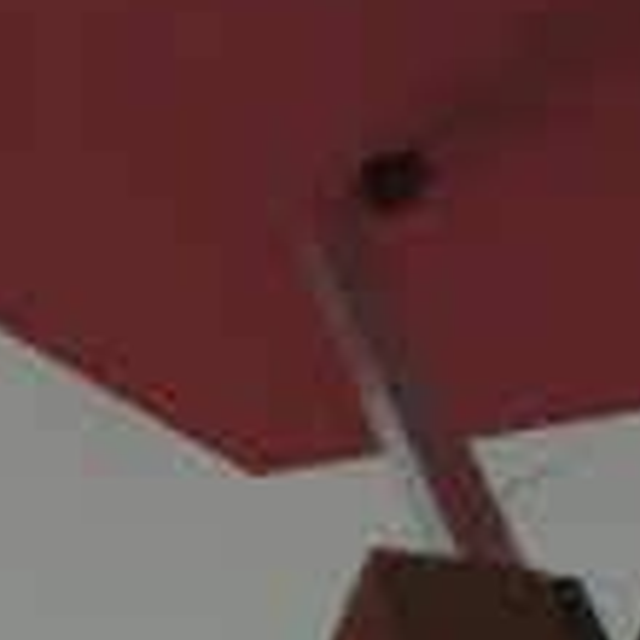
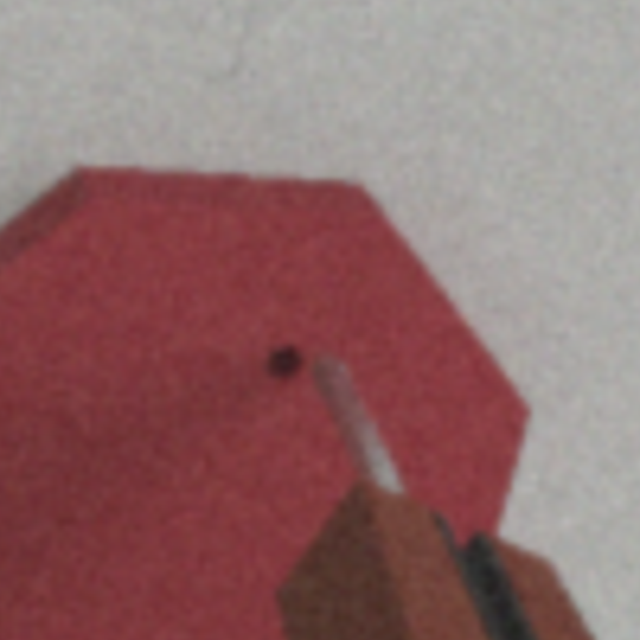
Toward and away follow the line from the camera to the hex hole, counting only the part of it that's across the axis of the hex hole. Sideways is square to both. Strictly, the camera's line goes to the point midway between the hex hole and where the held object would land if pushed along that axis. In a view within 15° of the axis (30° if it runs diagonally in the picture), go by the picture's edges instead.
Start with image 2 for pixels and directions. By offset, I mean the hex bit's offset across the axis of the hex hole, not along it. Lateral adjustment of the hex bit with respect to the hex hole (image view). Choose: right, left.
Left
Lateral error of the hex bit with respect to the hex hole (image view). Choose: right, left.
Right
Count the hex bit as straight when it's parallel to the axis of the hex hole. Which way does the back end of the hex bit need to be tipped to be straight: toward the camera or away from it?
The back end needs to be tipped away from the camera.
